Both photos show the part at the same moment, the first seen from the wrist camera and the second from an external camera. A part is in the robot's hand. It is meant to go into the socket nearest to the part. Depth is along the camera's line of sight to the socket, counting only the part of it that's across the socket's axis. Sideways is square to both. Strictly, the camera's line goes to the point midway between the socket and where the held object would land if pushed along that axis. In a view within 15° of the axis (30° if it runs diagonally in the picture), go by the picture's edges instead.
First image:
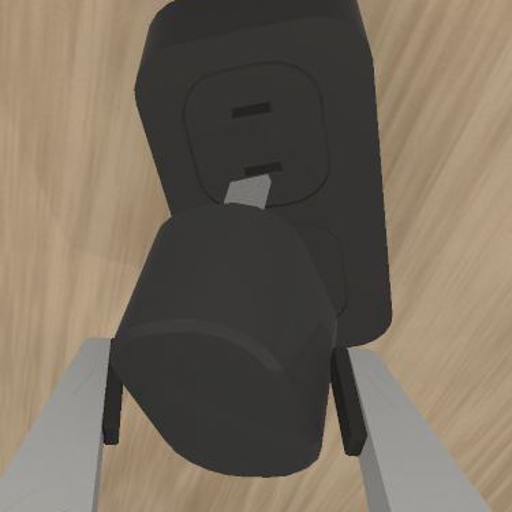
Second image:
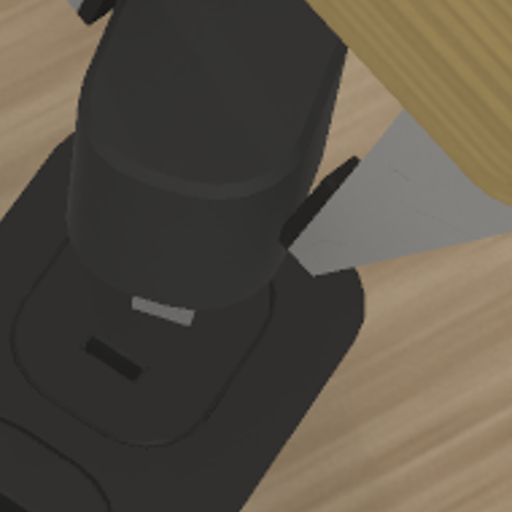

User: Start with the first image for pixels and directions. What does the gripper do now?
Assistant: Swing the part's rear end 10.3 degrees to the right, pivoting on its tip. Twist it 11.8 degrees clockwise, as seen from its rear end. Move the part 1 mm to the left and 2 mm nearer to the camera. Then guide it straight in.
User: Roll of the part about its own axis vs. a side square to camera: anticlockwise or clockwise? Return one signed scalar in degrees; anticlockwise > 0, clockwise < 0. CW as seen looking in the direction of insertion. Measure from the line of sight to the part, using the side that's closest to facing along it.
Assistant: 31.9
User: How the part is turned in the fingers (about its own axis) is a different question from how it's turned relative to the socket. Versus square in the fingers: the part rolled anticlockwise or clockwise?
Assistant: Anticlockwise
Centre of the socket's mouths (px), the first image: (256, 142)
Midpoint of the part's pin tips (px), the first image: (265, 210)
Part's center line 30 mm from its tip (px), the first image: (227, 356)
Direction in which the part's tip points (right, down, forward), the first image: [0.29, -0.67, 0.69]
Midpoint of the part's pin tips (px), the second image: (181, 265)
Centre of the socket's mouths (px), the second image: (143, 315)
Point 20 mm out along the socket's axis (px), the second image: (187, 237)
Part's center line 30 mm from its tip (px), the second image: (208, 105)
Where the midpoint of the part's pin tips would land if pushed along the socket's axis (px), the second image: (142, 332)
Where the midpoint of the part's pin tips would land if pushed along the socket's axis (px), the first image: (264, 149)
